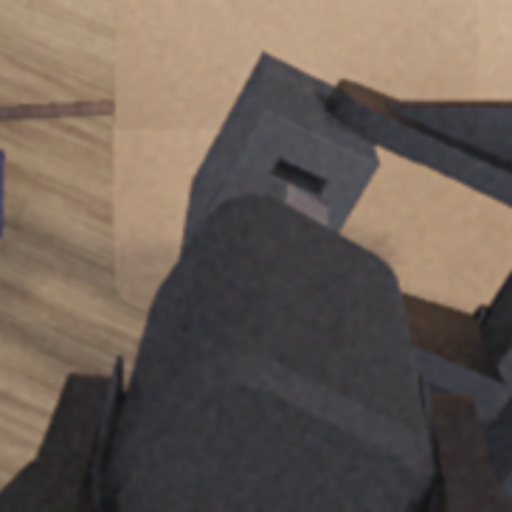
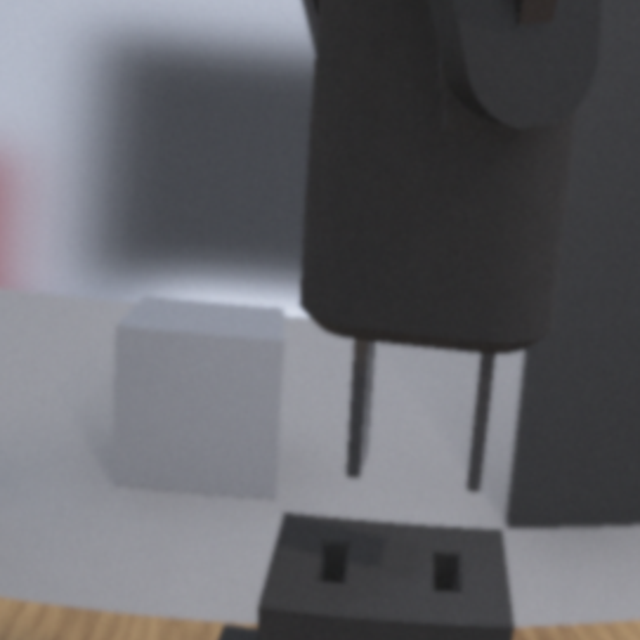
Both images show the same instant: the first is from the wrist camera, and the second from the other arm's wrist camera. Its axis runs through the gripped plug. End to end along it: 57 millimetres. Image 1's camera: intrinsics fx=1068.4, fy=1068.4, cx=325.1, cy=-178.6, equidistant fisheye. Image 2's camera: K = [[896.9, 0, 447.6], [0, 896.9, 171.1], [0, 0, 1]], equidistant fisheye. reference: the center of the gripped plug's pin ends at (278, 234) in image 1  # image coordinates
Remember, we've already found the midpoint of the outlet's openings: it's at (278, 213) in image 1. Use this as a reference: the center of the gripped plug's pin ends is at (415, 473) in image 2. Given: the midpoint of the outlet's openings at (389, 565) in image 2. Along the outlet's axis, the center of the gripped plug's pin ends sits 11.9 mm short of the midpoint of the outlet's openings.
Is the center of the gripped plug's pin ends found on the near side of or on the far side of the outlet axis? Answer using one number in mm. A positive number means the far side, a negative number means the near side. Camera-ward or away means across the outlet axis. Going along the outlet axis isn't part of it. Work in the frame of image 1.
-2

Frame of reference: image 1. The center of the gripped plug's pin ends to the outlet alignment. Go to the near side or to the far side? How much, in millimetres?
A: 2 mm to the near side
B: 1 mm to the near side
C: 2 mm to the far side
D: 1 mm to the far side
C

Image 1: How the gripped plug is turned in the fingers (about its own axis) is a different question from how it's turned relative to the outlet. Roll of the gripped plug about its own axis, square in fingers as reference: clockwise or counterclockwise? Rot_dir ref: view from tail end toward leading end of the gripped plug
clockwise

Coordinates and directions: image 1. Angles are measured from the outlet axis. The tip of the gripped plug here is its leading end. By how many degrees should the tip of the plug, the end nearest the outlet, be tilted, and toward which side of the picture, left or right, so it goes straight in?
2.1° to the left

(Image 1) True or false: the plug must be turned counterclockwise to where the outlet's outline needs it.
True

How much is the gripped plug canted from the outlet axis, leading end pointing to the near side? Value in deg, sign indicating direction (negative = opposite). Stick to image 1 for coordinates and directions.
-1.2
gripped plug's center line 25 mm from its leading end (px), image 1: (273, 325)
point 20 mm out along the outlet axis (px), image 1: (280, 277)
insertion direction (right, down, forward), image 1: [-0.06, -0.07, 1.00]
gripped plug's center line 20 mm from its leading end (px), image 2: (430, 299)
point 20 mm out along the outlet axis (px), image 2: (401, 411)
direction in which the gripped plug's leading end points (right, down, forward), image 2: [-0.09, 0.99, 0.15]
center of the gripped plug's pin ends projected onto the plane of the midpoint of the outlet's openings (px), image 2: (407, 560)
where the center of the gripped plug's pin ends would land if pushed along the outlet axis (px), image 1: (277, 199)

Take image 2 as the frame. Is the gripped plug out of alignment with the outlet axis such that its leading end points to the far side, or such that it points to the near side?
near side

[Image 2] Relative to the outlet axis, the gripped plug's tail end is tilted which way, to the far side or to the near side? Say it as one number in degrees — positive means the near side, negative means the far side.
-2.4
